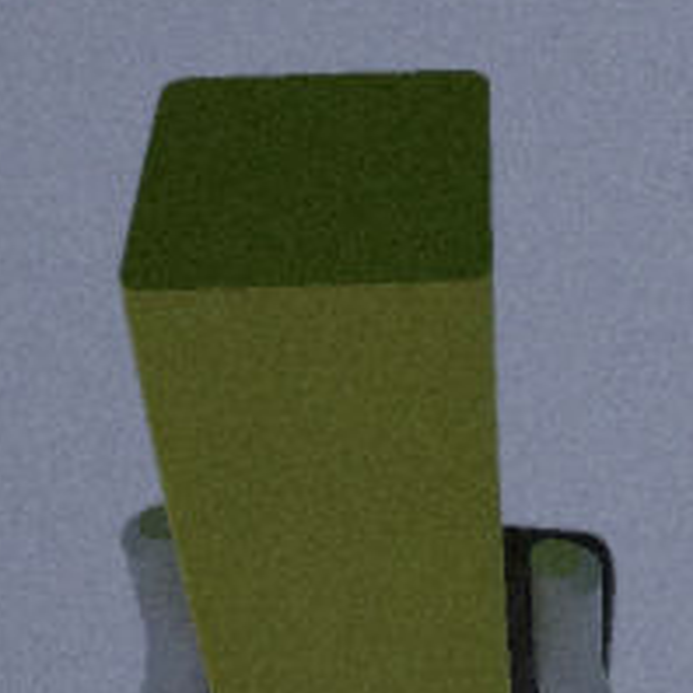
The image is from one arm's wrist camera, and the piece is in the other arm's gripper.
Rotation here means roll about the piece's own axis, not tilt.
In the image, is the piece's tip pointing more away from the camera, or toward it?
Toward
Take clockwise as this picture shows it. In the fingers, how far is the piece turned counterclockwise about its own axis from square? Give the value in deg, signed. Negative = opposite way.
+9.6
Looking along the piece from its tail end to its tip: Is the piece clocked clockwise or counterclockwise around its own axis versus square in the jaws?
Clockwise
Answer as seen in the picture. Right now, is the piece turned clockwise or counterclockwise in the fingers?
Counterclockwise
